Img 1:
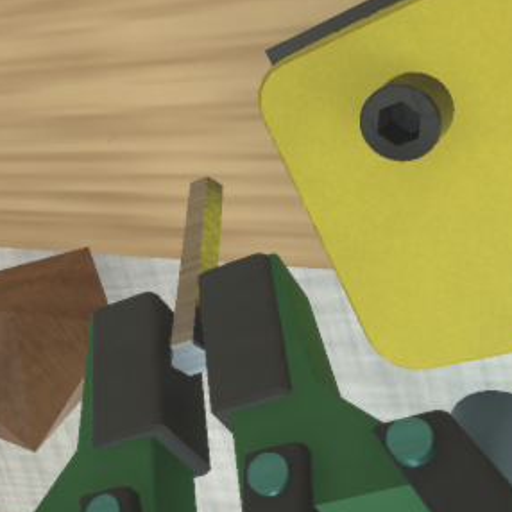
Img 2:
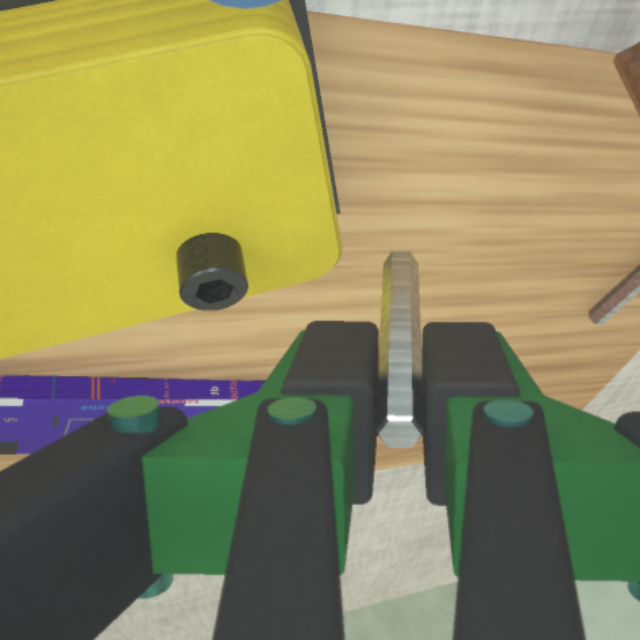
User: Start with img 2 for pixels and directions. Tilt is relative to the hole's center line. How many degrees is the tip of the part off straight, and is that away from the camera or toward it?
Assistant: 21°, away from the camera
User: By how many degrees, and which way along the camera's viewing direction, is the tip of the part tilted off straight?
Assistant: 21° away from the camera
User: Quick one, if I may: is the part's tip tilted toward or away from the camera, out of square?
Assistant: Away
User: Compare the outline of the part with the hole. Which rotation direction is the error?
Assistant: Clockwise
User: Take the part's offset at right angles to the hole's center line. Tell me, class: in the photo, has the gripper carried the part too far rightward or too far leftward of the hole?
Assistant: It has carried it too far rightward.
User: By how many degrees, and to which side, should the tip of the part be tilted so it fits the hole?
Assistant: 14° to the left
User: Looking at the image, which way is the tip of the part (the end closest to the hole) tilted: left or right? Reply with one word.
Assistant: right
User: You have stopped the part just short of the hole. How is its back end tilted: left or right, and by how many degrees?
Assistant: Left, 14°
